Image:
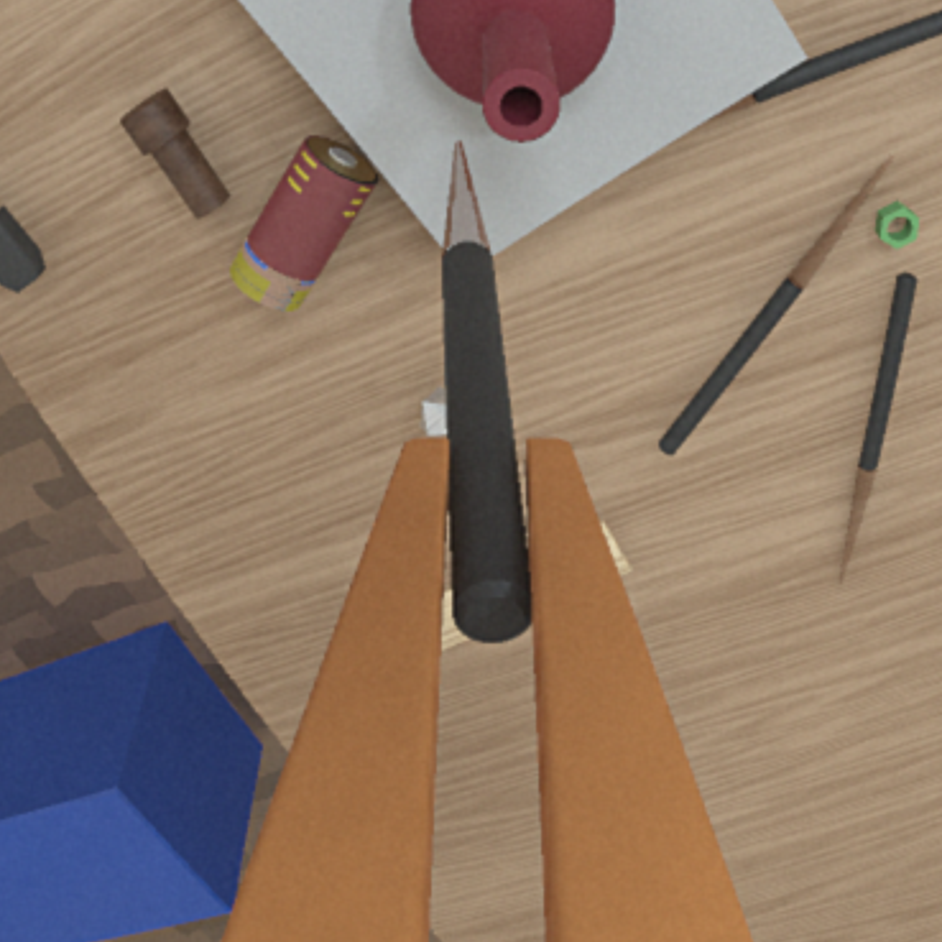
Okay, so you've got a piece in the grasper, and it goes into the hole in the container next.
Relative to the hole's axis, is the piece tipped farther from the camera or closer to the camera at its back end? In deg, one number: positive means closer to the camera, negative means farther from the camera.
0
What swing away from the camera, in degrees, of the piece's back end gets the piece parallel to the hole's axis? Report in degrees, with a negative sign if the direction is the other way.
0
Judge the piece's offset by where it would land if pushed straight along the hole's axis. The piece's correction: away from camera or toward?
Toward the camera.
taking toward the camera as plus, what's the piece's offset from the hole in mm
-3.7 mm
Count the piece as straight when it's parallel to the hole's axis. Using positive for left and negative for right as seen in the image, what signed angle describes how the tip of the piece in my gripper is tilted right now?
3°
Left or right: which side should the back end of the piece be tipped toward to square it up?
Left
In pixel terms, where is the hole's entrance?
(521, 106)
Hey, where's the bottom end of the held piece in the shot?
(458, 144)
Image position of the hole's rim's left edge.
(499, 106)
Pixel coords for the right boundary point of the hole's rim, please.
(543, 106)
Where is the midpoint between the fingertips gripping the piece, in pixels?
(487, 455)
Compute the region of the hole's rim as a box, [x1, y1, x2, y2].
[499, 85, 543, 126]
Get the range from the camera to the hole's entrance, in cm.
23.2 cm
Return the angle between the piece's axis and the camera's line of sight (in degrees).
18
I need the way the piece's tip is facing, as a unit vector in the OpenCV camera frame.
[-0.04, -0.57, 0.82]
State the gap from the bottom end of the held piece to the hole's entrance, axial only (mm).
11.9
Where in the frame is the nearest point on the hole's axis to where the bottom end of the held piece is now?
(522, 125)
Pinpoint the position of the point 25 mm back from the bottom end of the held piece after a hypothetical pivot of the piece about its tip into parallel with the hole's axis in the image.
(454, 192)
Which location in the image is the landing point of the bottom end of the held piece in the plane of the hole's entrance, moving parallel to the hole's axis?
(459, 124)
